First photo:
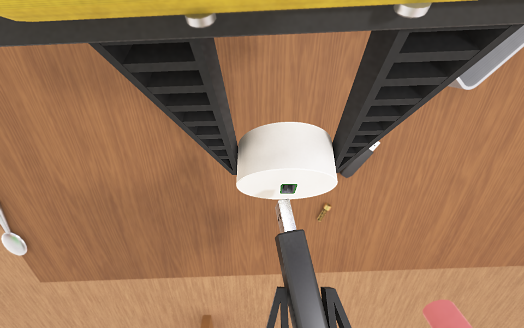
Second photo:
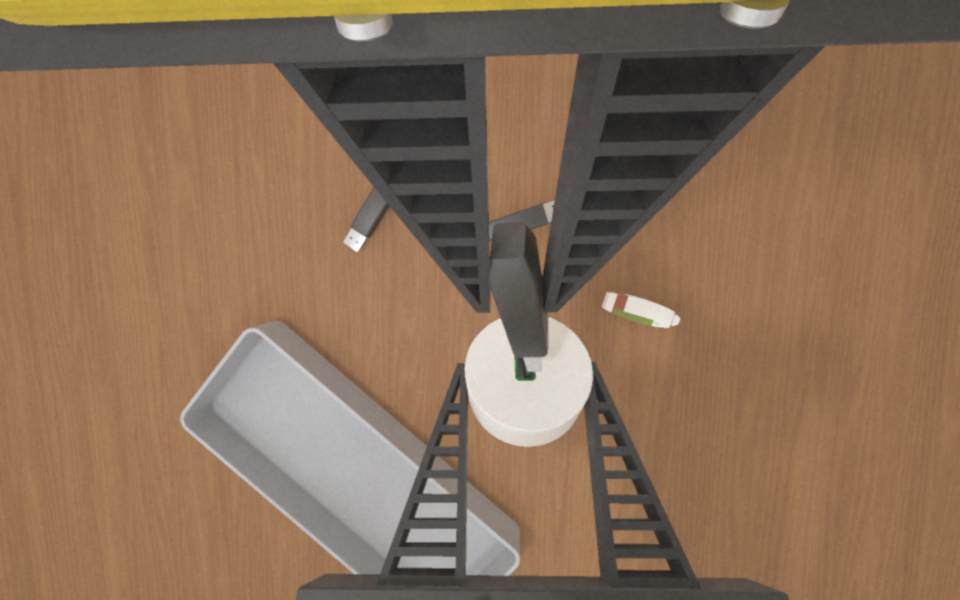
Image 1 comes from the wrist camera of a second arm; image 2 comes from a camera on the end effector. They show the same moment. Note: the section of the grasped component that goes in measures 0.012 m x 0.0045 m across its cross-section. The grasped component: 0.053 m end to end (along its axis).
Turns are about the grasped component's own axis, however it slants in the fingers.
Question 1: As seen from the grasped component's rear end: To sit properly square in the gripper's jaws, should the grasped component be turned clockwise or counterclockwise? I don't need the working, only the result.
counterclockwise

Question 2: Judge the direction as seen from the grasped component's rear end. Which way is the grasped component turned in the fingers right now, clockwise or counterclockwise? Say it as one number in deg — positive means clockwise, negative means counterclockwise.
+6

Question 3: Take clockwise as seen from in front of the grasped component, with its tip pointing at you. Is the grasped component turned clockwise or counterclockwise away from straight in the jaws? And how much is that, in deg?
counterclockwise, 6°

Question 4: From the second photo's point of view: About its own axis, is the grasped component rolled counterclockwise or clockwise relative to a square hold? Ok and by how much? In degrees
clockwise, 6°
